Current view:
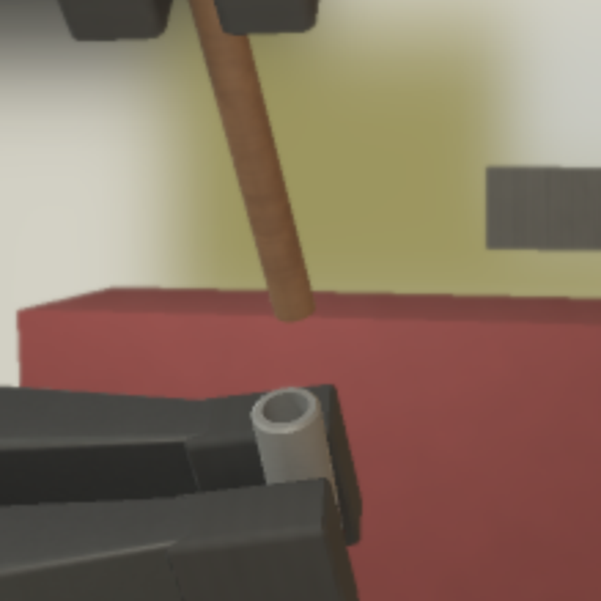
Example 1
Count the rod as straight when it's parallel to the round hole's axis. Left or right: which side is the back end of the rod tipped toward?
Left
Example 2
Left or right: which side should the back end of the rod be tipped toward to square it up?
Right
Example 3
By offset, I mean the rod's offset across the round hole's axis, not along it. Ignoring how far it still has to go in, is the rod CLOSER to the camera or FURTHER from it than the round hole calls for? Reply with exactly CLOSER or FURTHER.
FURTHER
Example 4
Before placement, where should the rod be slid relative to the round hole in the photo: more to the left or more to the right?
It should be slid more to the left.
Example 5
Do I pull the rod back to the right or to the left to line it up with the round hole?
left
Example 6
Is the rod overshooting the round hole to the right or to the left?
right
